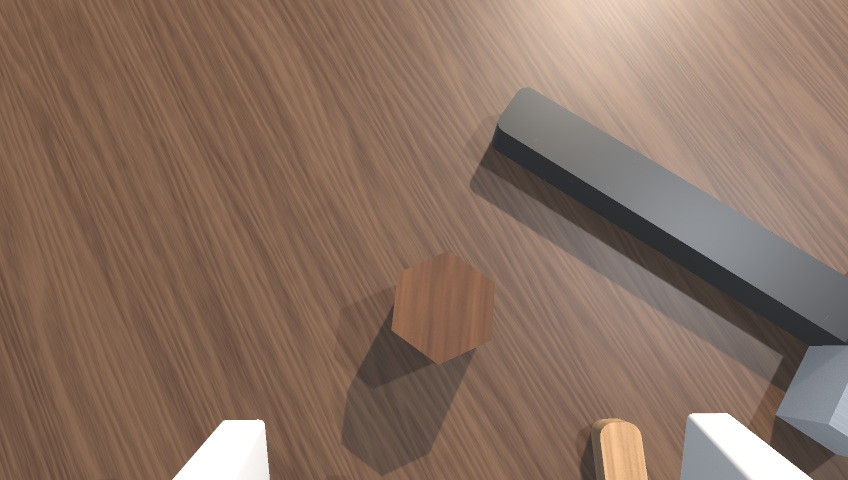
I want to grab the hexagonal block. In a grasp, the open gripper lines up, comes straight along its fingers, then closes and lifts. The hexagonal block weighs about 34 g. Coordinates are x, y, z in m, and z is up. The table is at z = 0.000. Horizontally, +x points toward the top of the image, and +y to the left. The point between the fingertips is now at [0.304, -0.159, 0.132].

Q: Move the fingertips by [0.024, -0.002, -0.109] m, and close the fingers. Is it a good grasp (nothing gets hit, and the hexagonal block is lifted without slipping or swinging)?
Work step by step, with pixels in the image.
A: Open fingertips: [357, 350] and [548, 348]
Their height above the table: 0.023 m
Way in: clear.
The fingers overlap it by 0.021 m from their tips.
Width at the pads: 0.038 m
Once gripped, the pads press on it head-on.
Weight: about 34 g
Center of mass: [441, 310]
The pads can hold that.
Answer: Yes.
